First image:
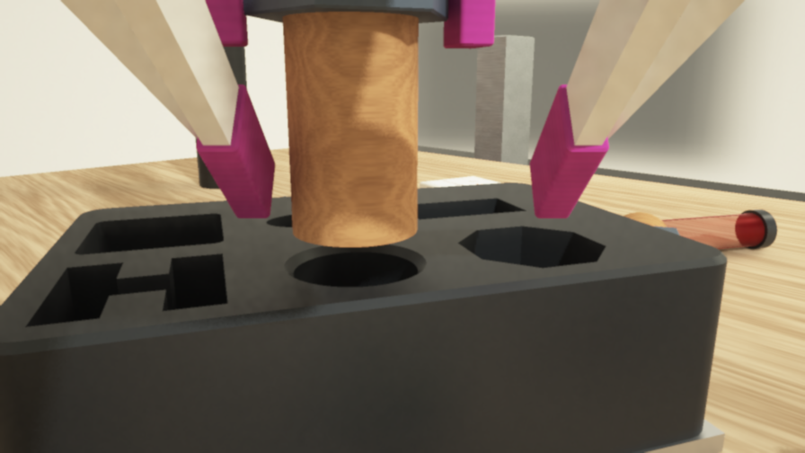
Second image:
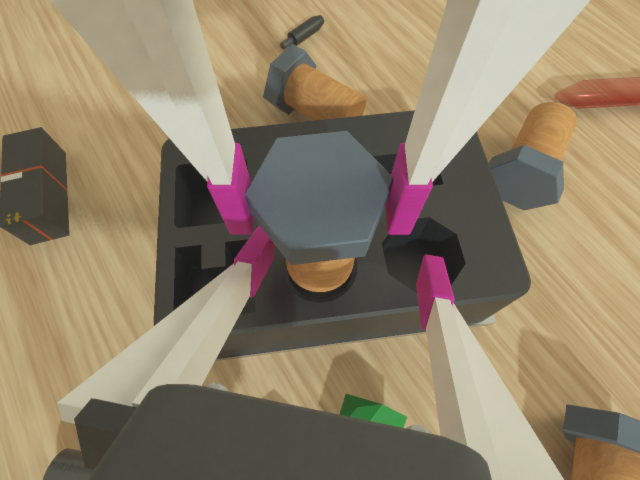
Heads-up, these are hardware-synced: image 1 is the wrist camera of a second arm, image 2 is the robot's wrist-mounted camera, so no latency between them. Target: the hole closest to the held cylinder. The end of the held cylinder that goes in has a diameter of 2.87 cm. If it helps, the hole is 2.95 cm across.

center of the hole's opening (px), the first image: (355, 262)
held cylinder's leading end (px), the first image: (355, 229)
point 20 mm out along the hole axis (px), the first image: (354, 178)
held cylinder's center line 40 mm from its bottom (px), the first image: (351, 50)
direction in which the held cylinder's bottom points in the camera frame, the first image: [0.00, 0.97, 0.25]
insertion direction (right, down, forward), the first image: [0.00, 0.97, 0.25]
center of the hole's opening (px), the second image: (319, 265)
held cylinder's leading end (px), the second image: (319, 259)
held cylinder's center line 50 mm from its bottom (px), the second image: (319, 200)
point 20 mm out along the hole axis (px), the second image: (319, 247)
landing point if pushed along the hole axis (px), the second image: (319, 266)
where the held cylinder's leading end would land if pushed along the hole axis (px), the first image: (356, 262)
